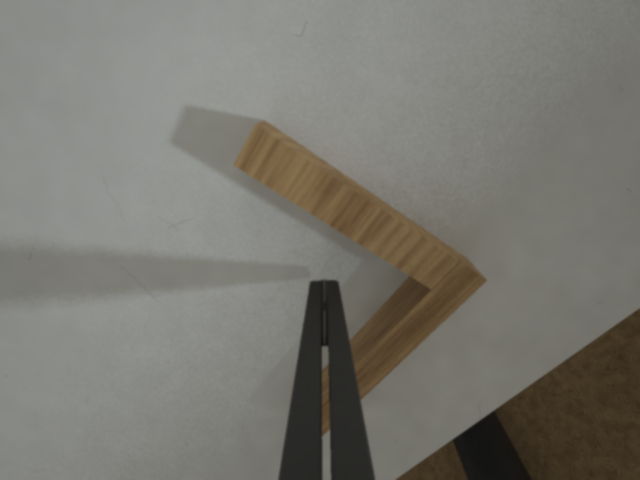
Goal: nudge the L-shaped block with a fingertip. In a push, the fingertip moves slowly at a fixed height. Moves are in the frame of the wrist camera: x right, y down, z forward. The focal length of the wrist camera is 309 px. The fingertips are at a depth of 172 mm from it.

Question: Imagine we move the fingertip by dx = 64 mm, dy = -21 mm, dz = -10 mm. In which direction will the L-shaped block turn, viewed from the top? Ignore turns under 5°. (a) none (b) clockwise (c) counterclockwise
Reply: b
